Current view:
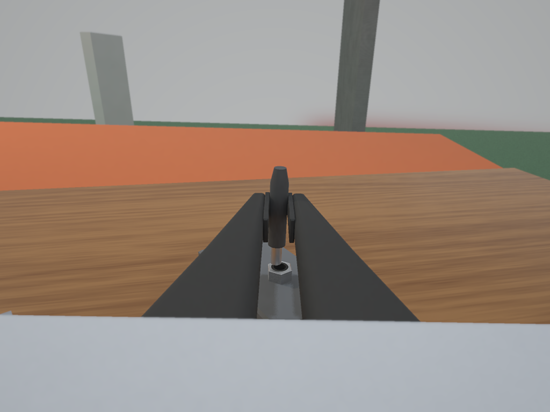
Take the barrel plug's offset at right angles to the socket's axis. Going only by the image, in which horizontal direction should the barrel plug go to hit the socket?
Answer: Rightward
